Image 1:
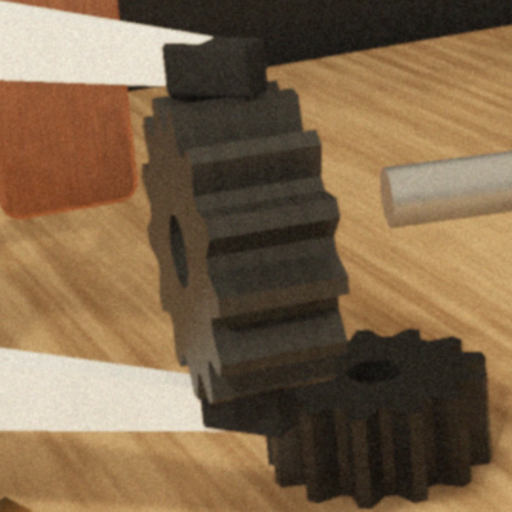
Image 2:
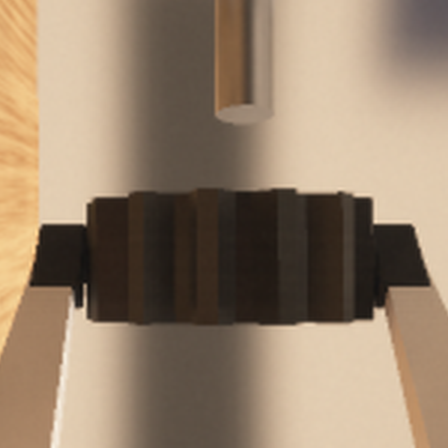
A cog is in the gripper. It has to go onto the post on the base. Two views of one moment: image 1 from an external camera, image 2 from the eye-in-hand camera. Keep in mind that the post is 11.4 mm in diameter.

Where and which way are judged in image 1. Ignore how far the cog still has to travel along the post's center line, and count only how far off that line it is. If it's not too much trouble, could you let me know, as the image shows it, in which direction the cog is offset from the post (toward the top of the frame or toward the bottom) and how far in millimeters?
Toward the bottom of the frame, 3.8 mm
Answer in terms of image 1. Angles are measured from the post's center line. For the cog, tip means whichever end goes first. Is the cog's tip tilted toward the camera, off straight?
No.
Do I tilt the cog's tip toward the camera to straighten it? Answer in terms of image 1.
Yes.
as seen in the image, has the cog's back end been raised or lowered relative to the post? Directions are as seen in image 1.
it's been lowered.
